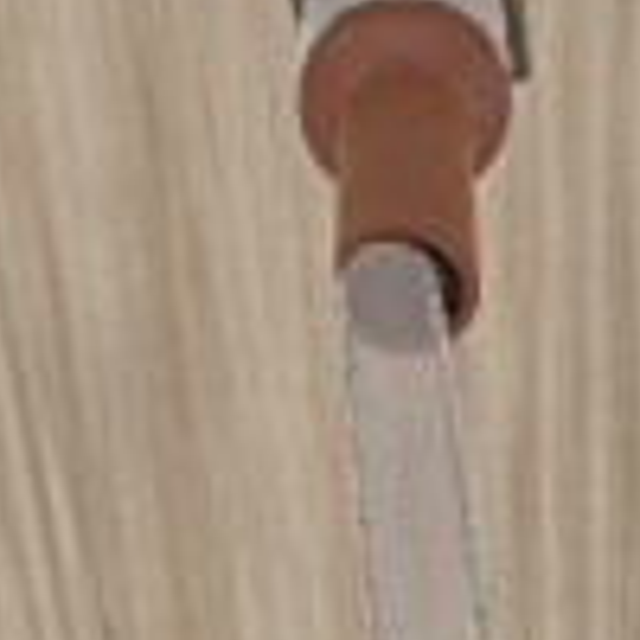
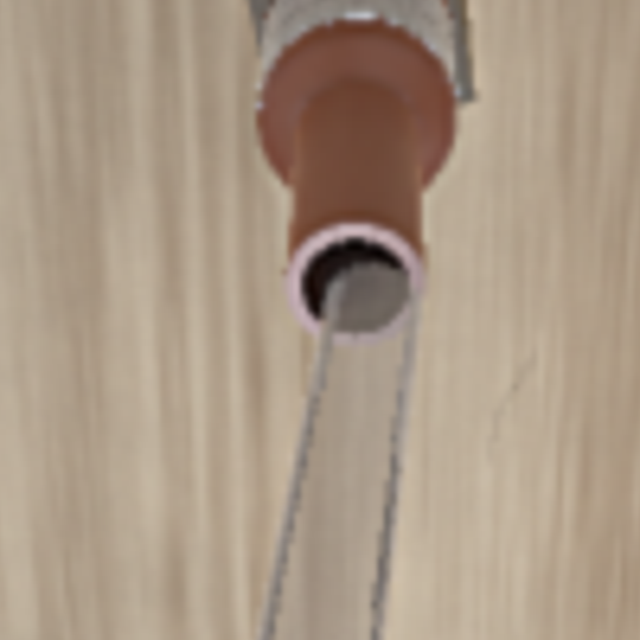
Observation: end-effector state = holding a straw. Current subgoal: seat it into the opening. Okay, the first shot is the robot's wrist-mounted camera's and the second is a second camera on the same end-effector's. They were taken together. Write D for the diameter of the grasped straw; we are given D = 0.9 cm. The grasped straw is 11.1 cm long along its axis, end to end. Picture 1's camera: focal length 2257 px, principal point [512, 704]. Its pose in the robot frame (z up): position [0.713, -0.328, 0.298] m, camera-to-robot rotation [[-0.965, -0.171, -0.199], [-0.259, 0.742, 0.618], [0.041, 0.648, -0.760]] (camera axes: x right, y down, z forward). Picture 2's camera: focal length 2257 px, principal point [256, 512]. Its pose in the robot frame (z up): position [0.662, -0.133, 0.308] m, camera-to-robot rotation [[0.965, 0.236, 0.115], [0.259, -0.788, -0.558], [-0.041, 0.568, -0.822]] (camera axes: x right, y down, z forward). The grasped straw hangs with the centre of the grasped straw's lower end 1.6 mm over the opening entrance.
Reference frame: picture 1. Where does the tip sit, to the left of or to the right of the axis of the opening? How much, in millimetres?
1.8 mm left

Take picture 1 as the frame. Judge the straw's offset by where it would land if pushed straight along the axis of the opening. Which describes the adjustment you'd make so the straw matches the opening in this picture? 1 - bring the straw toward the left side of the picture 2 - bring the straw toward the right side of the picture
2

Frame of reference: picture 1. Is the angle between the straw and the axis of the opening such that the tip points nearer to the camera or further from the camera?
Nearer

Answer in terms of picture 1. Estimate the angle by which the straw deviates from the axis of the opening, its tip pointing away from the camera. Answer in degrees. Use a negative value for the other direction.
-5

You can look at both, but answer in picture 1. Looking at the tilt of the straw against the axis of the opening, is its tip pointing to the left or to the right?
Left

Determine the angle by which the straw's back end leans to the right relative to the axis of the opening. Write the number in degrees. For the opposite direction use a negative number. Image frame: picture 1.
4

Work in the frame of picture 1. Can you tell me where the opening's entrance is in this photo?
[406, 292]

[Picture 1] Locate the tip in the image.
[385, 287]

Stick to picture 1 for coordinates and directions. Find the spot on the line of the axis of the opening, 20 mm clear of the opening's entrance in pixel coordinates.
[408, 419]

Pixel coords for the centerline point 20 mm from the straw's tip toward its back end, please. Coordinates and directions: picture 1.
[404, 432]

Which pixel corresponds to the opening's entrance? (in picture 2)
[355, 286]

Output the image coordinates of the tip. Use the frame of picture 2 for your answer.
[373, 309]

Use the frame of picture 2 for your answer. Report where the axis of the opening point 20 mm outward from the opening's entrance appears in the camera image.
[354, 401]

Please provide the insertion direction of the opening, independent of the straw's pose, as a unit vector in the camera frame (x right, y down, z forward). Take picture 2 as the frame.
[0.04, -0.57, 0.82]

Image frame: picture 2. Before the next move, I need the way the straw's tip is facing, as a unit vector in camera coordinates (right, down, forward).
[0.11, -0.49, 0.86]

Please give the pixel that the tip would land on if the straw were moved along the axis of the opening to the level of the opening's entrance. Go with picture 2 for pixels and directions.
[373, 300]

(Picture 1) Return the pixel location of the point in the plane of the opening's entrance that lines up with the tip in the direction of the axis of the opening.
[386, 278]
